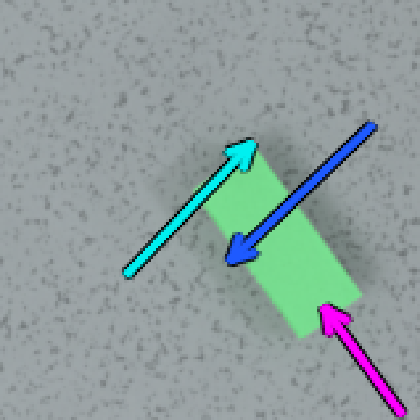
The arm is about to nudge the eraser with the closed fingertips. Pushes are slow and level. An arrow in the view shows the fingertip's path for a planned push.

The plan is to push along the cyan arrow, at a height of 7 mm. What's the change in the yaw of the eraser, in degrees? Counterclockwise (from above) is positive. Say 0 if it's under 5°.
-48
